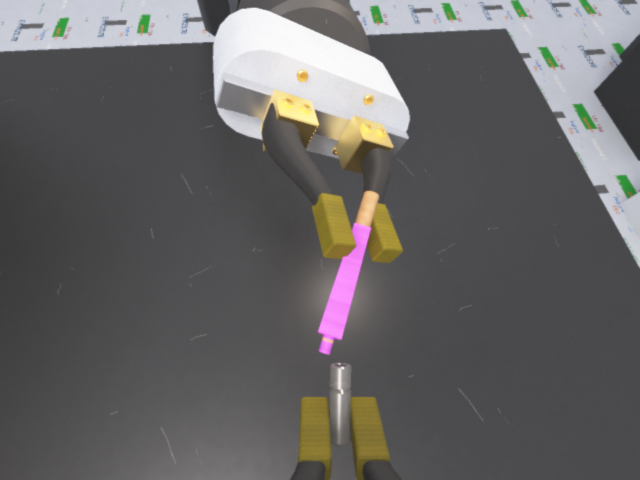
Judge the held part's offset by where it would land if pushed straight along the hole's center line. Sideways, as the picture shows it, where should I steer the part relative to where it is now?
Further right
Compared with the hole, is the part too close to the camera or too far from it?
Too close
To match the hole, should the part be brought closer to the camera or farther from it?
Farther
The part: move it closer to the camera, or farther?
Farther
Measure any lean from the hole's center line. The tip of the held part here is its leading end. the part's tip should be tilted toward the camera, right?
no
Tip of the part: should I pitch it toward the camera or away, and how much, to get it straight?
Away, 10.0°
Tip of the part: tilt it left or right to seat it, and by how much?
Right by 16.2°
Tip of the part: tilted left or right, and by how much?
Left by 16.2°
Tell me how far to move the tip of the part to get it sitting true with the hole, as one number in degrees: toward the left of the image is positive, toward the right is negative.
-16.2°
